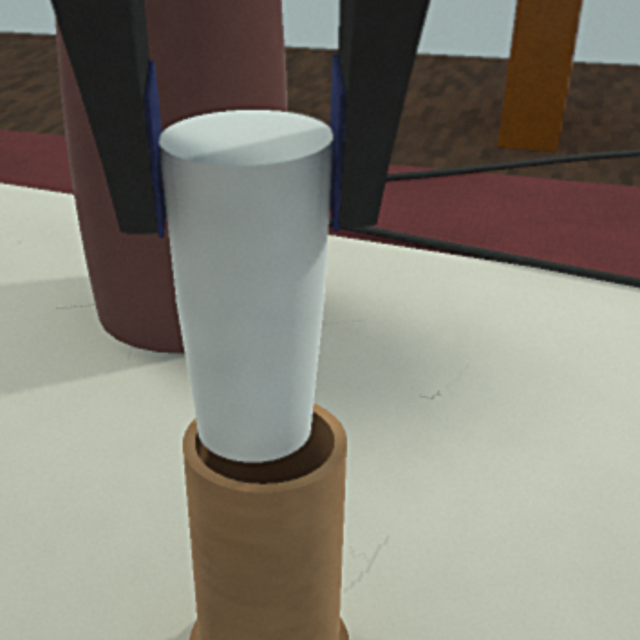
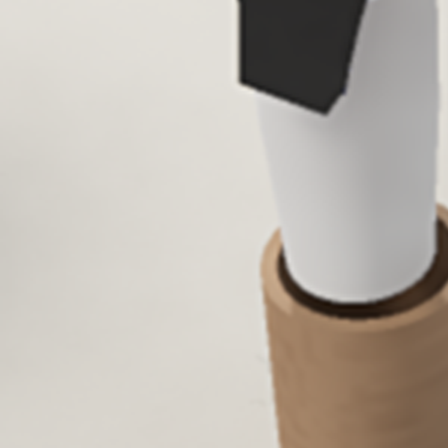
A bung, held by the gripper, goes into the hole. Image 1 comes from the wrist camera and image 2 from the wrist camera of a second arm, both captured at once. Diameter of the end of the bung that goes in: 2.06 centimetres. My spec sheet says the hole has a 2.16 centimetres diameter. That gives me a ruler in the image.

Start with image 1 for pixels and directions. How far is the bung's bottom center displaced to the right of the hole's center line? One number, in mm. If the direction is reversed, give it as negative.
-1.5
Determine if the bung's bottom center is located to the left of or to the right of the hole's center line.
Left
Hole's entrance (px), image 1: [264, 439]
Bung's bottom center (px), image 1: [254, 427]
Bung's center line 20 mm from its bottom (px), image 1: [251, 311]
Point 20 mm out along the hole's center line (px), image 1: [262, 326]
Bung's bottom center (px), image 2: [360, 252]
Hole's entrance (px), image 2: [368, 258]
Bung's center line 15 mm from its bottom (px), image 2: [353, 155]
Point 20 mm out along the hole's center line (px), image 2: [358, 129]
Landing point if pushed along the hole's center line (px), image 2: [362, 266]
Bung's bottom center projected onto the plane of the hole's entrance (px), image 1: [254, 439]
